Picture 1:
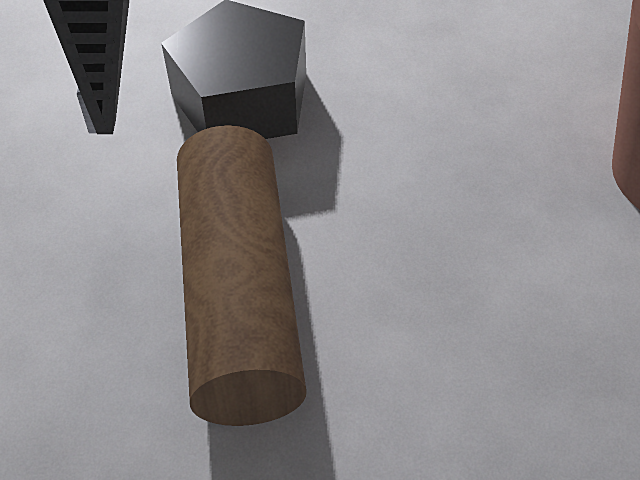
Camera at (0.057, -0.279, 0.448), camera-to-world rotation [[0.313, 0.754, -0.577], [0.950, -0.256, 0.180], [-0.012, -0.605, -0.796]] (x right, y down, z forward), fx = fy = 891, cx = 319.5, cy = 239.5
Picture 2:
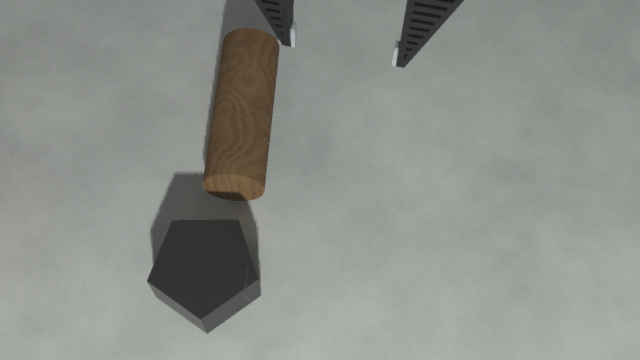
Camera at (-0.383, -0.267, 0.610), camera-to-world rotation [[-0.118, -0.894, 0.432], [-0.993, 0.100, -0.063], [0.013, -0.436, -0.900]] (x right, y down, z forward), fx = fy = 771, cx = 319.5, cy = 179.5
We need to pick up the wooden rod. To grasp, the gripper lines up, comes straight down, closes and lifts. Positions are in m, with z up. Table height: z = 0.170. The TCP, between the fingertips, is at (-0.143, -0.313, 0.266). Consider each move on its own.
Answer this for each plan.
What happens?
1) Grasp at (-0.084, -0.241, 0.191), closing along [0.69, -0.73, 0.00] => A finger catches its edge, and pushes it aside.
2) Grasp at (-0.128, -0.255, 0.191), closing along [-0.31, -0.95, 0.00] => It's held firmly, and lifts cleanly.
